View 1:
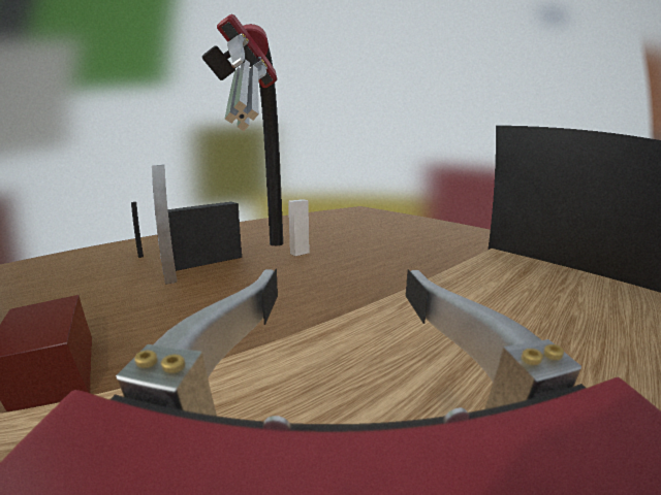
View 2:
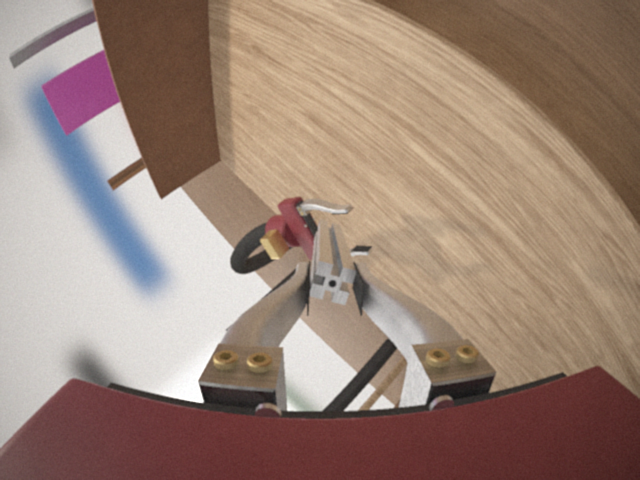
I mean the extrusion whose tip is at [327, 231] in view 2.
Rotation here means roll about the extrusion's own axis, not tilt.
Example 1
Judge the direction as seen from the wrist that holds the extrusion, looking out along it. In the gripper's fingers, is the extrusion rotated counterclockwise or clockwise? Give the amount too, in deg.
Clockwise, 16 deg
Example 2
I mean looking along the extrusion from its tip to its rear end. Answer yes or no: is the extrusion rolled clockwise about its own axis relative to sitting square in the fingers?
No
